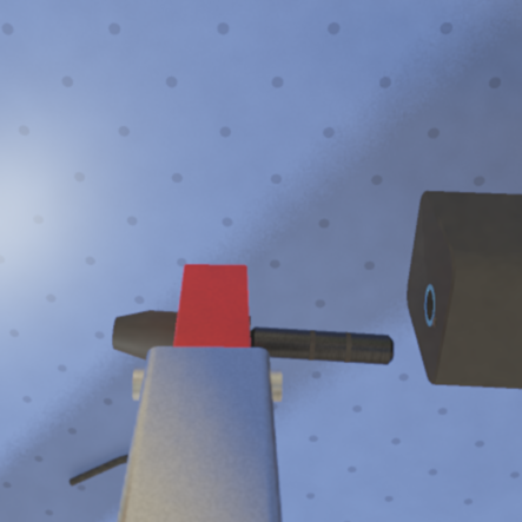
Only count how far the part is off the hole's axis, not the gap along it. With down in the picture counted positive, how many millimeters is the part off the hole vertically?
9.9 mm

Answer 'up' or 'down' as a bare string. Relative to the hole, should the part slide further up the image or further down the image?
up

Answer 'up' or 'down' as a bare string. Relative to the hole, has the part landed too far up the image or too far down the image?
down

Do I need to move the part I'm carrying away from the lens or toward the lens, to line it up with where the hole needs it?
I need to move it away from the lens.
